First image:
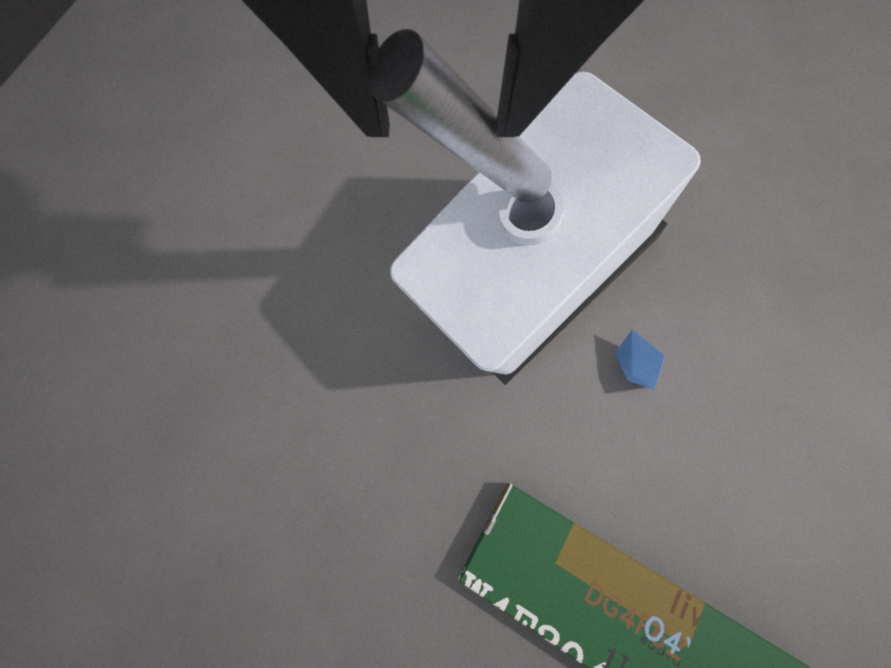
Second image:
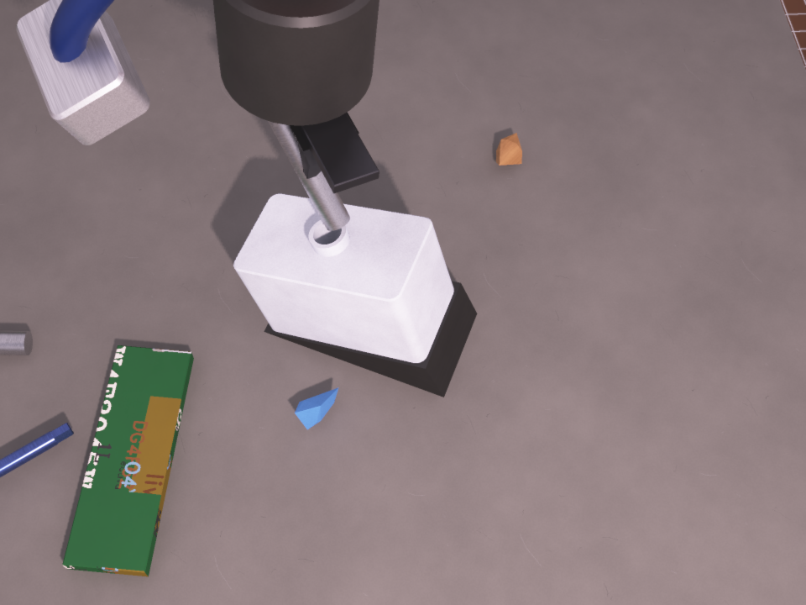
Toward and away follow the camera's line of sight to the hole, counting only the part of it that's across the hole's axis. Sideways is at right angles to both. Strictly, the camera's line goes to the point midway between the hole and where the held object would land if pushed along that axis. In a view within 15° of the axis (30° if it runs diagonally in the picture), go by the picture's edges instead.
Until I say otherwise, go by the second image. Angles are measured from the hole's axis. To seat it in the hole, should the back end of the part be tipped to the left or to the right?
right
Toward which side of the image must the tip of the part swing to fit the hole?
Left
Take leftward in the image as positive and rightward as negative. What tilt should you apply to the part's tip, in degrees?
3°
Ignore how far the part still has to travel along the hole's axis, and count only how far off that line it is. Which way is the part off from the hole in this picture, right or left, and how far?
Right, 7.4 mm
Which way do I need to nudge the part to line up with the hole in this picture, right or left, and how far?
Left, 7.4 mm
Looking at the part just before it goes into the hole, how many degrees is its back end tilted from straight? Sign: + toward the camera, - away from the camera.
-21°
